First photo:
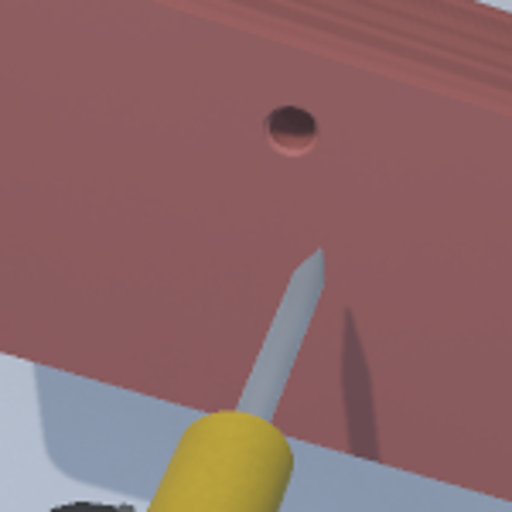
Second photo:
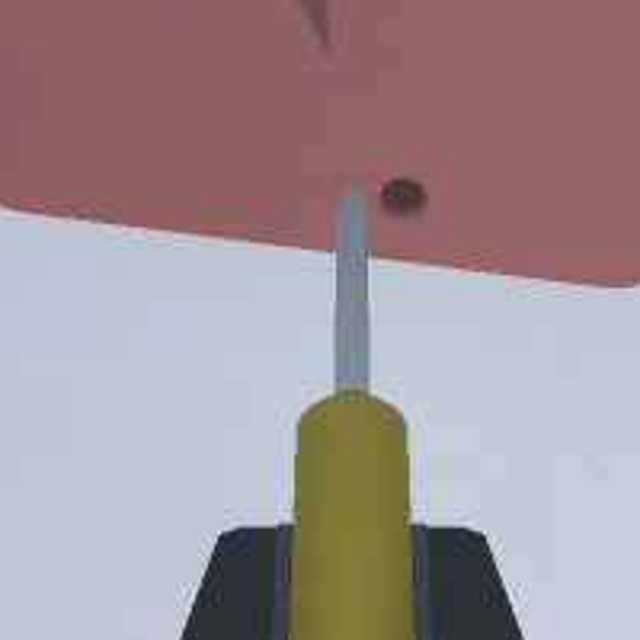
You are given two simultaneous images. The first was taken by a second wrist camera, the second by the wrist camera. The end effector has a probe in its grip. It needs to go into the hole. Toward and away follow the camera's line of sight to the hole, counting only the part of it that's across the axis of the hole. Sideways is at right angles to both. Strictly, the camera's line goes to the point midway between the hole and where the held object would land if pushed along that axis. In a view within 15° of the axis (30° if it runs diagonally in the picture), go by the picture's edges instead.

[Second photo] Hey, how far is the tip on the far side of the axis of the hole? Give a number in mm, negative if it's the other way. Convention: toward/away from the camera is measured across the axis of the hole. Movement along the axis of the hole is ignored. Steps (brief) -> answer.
The second photo: tip at (352, 185), hole at (402, 198)
The first photo: tip at (320, 250), hole at (291, 131)
Let g be the gap along the axis, d the offset away from the second photo's camera, and s the offset to the right in the second photo
s ≈ -4.7 mm
In the second photo it looks -1.3 mm out along the axis: 0.7 g + 0.72 d + 0.02 s = -1.3
In the first photo it looks 8.3 mm out along the axis: 0.55 g - 0.79 d + 0.26 s = 8.3
Solving: g = 6.2 mm, d = -7.7 mm
So: -7.7
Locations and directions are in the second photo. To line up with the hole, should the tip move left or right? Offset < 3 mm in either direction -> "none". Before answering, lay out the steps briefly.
Tip at (352, 185), hole at (402, 198)
Gap along the axis ≈ 6.2 mm
Pushed straight in, it lands at (352, 139)
Its miss has a component of 49.0 px left
Scale that way ≈ 10.33 px/mm
Offset = 49.0 / 10.33 = 4.7 mm
So: right
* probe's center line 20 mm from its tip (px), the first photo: (259, 400)
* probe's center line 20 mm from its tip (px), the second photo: (352, 362)
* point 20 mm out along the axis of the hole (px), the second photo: (408, 365)
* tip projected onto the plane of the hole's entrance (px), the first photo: (336, 211)
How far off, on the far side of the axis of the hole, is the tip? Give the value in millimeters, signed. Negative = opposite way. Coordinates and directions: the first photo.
6.1
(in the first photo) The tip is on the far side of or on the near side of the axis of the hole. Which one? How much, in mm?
6.1 mm to the far side
